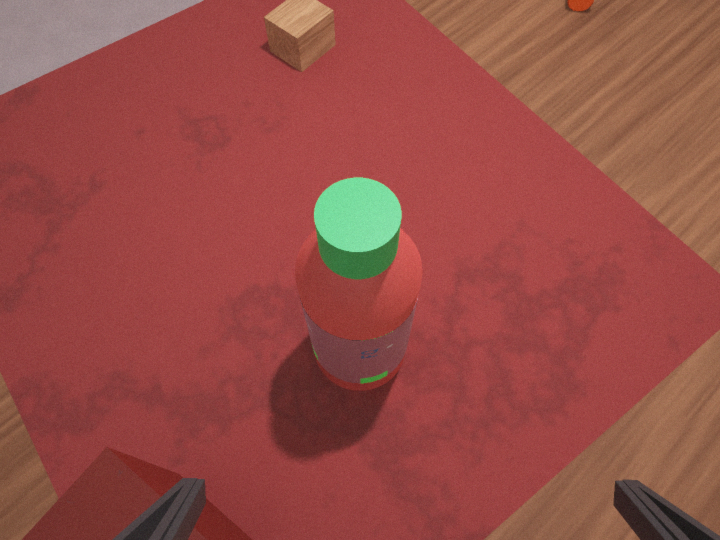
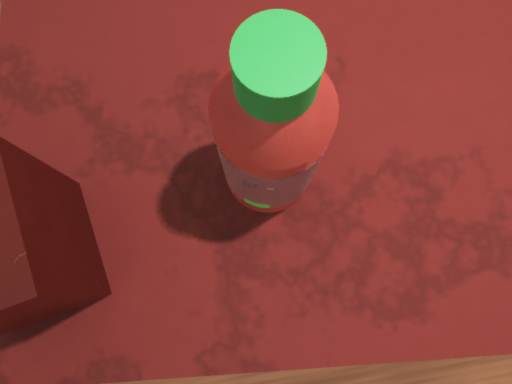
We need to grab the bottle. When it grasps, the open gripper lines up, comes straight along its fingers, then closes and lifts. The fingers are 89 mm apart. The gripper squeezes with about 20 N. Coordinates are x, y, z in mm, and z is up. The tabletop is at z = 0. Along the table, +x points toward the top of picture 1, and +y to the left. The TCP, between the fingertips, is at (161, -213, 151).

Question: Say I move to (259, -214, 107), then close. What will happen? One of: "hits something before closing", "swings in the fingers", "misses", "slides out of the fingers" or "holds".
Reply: holds

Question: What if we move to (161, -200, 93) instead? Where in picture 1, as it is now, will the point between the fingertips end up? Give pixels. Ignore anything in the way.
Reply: (353, 506)

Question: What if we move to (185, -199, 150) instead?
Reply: (343, 386)
